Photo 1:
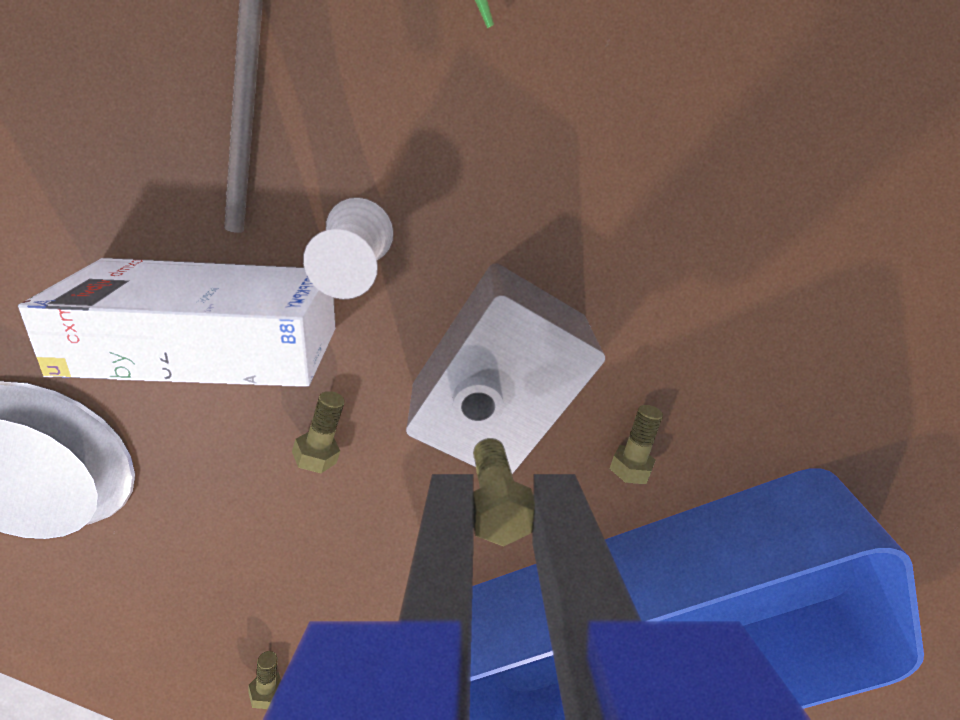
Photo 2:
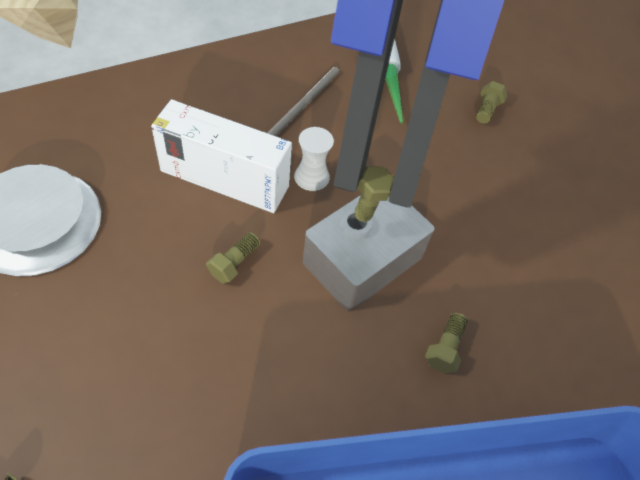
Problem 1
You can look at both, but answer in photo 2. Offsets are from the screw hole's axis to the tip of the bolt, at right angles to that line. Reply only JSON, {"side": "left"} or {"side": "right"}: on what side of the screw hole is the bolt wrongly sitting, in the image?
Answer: {"side": "right"}
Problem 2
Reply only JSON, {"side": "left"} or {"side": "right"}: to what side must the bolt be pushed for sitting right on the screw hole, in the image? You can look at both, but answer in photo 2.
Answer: {"side": "left"}
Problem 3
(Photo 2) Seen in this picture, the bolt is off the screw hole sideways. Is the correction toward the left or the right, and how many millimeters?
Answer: Toward the left, 2.2 mm
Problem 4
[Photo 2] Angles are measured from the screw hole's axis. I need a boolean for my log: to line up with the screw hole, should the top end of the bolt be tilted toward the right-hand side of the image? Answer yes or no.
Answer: no
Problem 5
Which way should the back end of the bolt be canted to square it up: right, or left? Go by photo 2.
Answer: It should be canted left.
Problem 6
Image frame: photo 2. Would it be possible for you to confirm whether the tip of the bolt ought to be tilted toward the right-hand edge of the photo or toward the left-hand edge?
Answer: It ought to be tilted toward the right-hand edge.
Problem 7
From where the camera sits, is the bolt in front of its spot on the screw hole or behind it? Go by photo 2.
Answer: in front
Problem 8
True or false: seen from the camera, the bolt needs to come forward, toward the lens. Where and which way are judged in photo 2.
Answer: False
